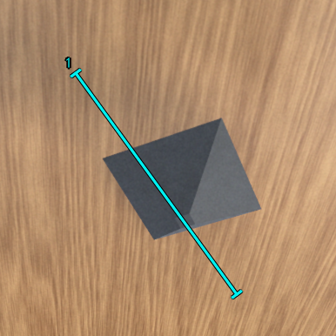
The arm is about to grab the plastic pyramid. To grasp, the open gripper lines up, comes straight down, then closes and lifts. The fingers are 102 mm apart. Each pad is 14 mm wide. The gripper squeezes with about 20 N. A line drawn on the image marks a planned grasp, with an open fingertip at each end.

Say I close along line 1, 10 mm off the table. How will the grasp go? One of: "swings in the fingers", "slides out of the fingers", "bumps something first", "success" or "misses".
slides out of the fingers
